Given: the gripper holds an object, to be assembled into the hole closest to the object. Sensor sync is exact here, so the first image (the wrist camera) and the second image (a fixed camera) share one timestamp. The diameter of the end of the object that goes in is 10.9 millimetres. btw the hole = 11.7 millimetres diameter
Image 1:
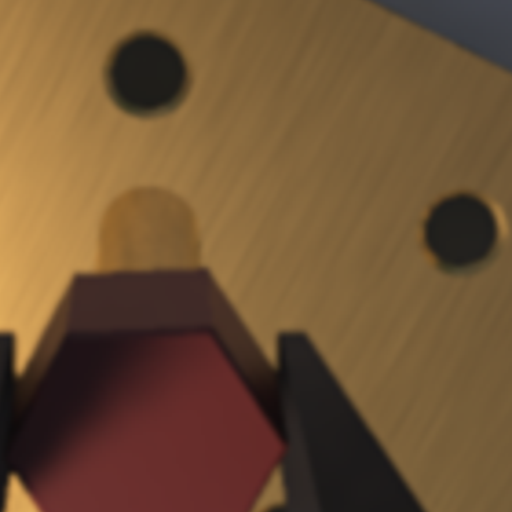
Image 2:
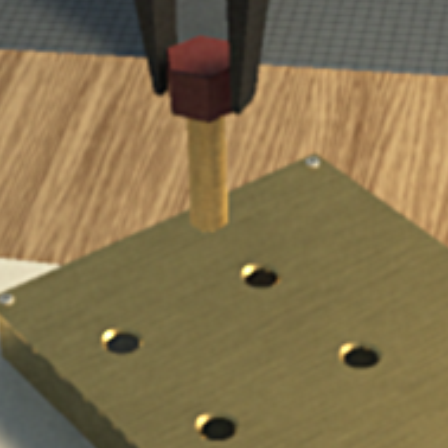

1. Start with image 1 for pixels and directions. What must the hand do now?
It's lined up and straight, so guide it straight in.
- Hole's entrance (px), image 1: (148, 74)
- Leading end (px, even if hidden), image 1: (149, 231)
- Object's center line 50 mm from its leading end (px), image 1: (145, 422)
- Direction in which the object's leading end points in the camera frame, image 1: [0.01, -0.16, 0.99]
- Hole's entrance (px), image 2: (217, 426)
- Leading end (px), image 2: (209, 222)
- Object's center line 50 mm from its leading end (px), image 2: (204, 73)
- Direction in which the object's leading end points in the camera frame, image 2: [0.06, 0.73, 0.68]
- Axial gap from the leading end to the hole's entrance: 79.8 mm
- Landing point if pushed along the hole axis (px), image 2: (217, 427)
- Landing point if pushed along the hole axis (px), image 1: (148, 71)

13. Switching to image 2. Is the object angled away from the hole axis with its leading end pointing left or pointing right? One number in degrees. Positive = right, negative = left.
0
